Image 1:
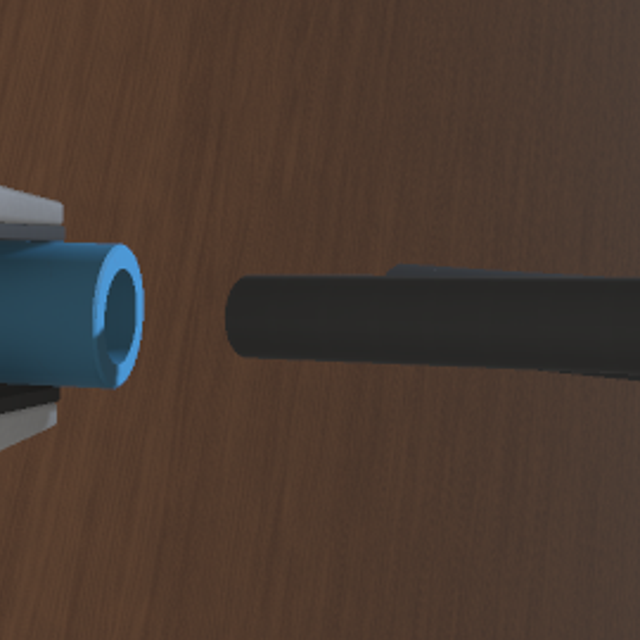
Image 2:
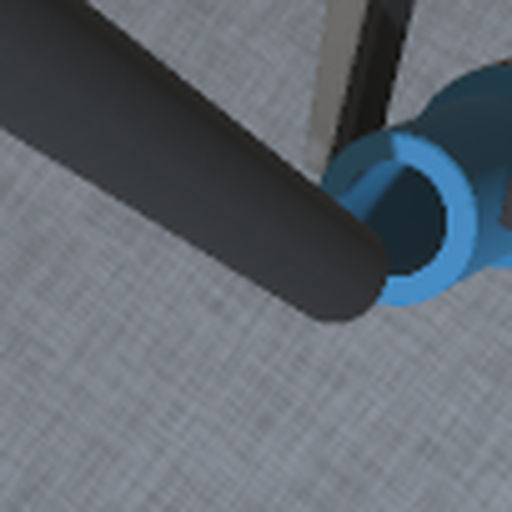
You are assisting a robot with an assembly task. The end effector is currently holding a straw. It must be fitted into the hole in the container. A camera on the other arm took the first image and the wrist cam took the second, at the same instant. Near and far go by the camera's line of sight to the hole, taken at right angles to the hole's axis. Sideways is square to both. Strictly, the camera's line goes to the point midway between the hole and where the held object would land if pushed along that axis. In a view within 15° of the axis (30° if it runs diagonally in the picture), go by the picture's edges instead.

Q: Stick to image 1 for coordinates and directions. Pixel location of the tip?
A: (249, 316)
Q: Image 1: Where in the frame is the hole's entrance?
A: (121, 316)
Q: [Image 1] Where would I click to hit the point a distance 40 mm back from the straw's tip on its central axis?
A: (548, 323)
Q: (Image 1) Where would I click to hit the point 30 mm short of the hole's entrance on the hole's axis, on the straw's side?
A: (359, 326)
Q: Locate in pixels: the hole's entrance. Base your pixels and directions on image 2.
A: (393, 219)
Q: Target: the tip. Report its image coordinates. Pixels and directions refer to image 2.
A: (336, 270)
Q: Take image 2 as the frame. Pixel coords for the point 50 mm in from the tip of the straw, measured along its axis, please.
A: (189, 167)
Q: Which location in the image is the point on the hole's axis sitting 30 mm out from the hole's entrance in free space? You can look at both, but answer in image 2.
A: (279, 272)
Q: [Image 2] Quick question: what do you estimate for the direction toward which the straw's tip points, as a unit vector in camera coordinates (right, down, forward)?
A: [0.14, 0.35, 0.93]
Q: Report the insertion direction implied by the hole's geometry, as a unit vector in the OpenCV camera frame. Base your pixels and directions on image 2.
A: [0.27, 0.01, 0.96]
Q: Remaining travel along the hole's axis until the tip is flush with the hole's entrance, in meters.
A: 0.0157 m
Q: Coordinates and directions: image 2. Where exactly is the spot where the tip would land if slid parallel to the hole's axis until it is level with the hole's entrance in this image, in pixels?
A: (393, 242)
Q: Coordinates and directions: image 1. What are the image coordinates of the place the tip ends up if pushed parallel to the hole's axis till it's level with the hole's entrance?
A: (127, 311)
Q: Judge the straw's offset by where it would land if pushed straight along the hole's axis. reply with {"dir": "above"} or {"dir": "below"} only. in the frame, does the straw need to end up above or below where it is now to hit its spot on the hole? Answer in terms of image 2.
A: {"dir": "above"}
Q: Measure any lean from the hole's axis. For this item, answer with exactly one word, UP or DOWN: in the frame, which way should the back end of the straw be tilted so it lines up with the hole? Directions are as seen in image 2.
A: DOWN
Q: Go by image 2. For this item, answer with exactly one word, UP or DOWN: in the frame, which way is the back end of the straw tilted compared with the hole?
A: UP
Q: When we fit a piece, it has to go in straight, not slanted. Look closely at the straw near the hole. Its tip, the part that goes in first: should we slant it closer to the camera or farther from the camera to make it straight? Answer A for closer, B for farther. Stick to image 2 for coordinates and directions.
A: A
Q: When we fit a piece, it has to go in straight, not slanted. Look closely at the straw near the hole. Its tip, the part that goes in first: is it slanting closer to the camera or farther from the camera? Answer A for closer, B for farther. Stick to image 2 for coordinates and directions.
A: B
